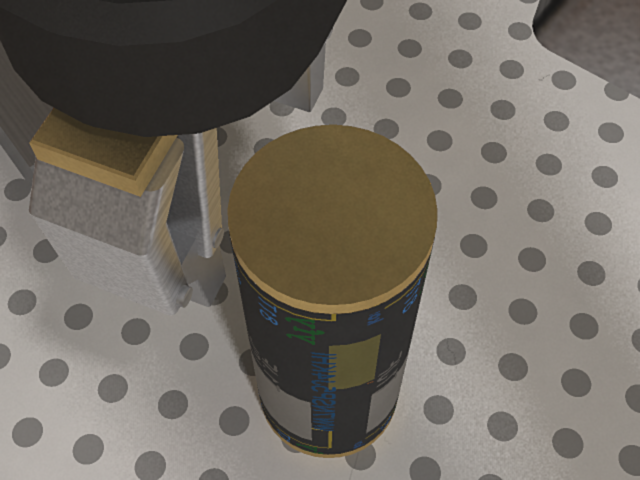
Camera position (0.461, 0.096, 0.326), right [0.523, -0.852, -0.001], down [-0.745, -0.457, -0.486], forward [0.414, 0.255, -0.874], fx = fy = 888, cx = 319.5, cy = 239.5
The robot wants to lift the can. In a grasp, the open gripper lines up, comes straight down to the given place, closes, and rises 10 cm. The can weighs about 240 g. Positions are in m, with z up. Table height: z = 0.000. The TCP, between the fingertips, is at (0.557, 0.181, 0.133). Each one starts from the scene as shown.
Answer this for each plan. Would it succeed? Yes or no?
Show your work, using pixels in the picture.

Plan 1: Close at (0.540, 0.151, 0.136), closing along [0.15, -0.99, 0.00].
Open fingertips: (199, 237) and (402, 314)
Their height above the table: 0.136 m
Way in: clear.
Between the pads: nothing. They close 0.002 m short of it.
Answer: No

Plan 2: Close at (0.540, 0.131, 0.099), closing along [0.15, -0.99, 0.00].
Open fingertips: (274, 334) and (456, 406)
Their height above the table: 0.099 m
Way in: a finger hits the can at (283, 244).
Answer: No
